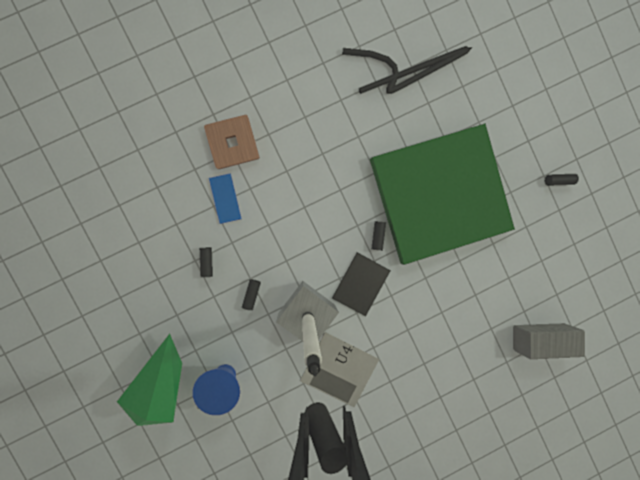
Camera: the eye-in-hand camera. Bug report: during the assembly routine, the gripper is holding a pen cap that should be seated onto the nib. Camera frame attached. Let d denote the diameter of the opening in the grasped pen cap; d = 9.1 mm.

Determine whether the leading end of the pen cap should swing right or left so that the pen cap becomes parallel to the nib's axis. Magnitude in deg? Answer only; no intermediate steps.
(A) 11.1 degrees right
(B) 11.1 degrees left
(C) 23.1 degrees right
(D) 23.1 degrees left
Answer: A

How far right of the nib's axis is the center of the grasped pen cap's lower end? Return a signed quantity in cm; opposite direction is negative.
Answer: -0.18

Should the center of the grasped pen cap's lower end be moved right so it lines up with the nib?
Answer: yes

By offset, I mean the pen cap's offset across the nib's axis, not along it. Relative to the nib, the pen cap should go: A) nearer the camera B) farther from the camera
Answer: A

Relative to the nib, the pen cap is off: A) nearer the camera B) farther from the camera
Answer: B

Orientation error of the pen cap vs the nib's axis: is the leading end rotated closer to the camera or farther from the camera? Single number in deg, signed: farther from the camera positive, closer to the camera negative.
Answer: -9.8

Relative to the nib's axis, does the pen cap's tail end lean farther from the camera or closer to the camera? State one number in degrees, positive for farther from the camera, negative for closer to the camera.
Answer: 9.8
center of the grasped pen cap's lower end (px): [315, 413]
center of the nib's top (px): [314, 374]
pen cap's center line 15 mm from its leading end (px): [324, 435]
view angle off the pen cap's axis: 39.9 degrees
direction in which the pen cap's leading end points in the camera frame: [-0.27, -0.17, 0.95]
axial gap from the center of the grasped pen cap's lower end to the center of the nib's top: 2.82 cm
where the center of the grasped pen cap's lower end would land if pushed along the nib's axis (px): [312, 386]
